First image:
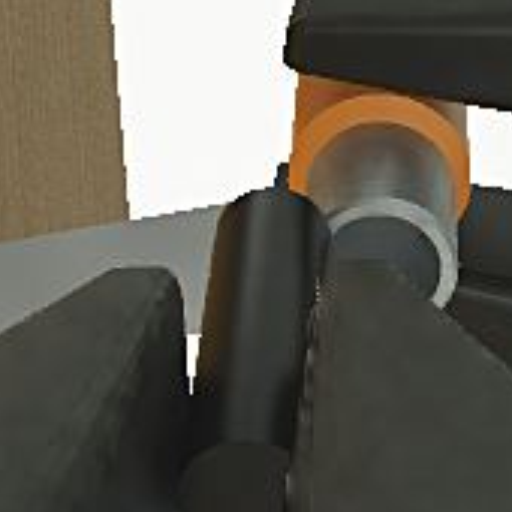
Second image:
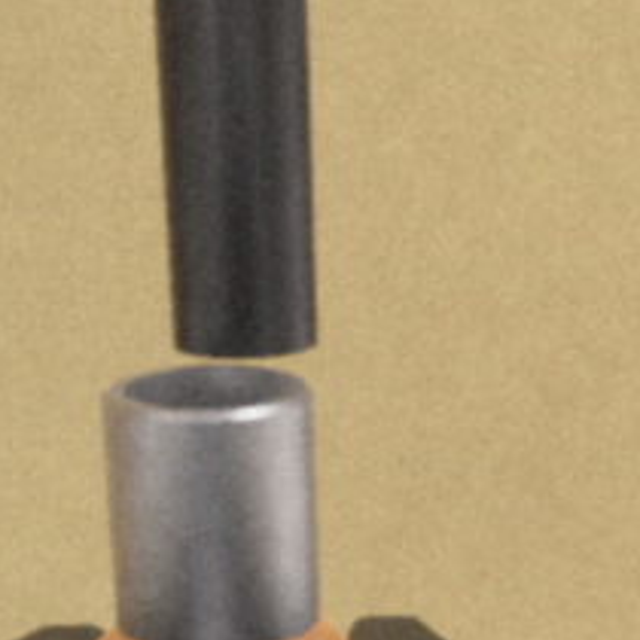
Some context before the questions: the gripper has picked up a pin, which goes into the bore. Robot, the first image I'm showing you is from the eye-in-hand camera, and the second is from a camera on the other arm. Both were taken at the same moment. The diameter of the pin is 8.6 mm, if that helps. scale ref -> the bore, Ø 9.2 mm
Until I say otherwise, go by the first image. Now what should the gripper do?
Shift the pin 7.9 mm right and 2.4 mm away from the camera. Then push it straight in.
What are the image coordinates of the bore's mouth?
(379, 270)
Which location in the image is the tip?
(273, 239)
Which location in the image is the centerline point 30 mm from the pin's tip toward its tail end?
(251, 466)
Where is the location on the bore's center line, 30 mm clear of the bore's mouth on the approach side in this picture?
(378, 498)
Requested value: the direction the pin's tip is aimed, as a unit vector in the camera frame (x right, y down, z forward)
[-0.04, -0.53, 0.85]
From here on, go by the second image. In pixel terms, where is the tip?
(245, 343)
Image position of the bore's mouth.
(206, 387)
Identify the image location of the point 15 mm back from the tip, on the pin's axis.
(233, 77)
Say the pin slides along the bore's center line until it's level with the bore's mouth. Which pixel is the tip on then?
(246, 353)
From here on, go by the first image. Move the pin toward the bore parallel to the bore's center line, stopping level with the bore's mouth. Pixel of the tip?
(273, 235)
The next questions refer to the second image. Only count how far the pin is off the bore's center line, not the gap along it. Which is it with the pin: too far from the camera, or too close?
Too far from the camera, 7.9 mm.
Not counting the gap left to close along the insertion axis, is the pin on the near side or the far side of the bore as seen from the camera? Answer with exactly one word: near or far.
far
